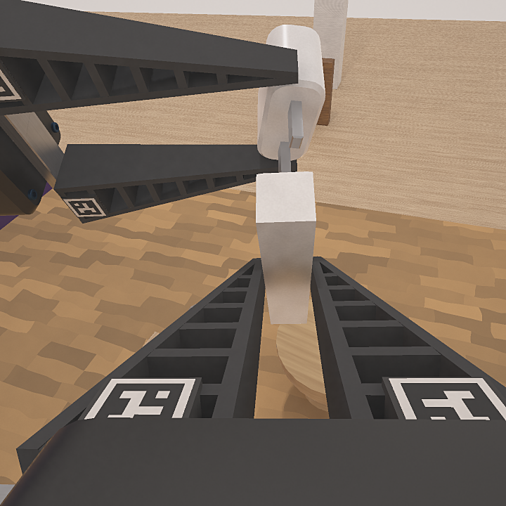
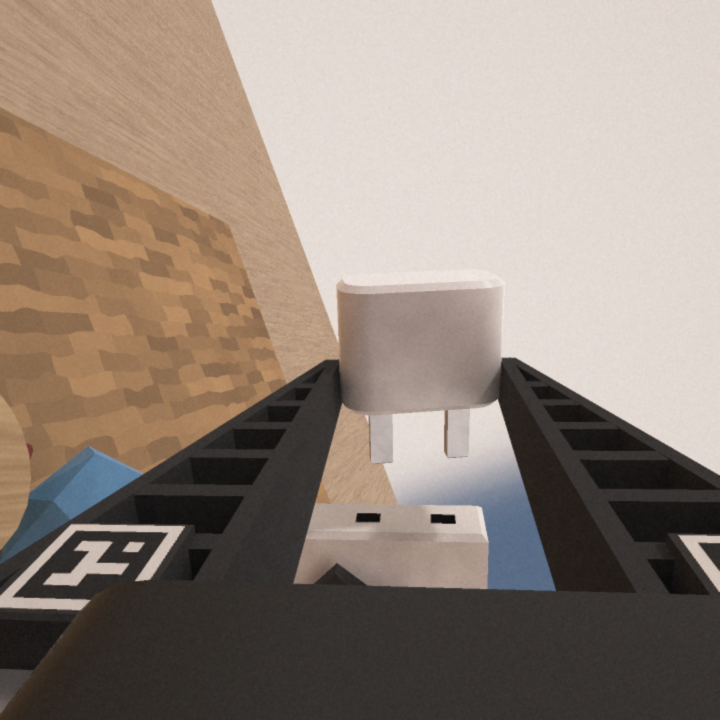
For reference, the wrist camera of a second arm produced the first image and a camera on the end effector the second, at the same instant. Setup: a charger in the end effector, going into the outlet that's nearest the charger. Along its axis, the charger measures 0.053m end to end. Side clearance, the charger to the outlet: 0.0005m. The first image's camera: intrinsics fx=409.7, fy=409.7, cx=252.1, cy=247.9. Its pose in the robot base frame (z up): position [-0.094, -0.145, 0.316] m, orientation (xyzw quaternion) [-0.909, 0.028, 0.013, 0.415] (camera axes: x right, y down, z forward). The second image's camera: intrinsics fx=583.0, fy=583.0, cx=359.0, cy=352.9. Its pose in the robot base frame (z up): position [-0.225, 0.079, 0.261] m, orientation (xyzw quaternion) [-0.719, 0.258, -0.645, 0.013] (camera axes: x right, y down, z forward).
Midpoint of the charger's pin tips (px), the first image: (290, 163)
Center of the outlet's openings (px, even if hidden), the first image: (285, 209)
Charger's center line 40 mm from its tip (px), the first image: (287, 89)
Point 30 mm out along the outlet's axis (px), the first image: (283, 148)
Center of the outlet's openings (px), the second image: (405, 518)
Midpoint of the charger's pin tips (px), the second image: (418, 458)
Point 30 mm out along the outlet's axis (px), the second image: (403, 424)
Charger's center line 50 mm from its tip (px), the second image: (419, 287)
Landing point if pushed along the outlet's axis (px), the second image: (419, 513)
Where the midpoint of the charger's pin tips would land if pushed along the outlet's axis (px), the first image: (291, 202)
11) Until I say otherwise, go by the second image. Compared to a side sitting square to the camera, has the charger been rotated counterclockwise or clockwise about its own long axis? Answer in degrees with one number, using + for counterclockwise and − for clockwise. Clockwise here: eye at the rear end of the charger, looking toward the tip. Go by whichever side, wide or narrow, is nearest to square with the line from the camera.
11.8
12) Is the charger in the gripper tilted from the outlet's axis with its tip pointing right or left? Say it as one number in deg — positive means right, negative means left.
-0.7
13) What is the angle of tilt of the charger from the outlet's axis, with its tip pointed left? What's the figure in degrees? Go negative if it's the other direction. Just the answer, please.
0.7
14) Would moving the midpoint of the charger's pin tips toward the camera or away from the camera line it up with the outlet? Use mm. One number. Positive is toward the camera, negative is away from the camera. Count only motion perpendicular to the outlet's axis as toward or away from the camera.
2.4
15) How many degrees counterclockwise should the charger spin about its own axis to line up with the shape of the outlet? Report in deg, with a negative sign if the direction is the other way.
-11.6
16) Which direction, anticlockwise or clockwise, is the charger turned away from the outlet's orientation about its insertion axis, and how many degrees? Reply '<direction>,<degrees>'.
anticlockwise,11.6
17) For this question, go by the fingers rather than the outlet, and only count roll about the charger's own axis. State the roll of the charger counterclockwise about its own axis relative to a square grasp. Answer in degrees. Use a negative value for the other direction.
11.6
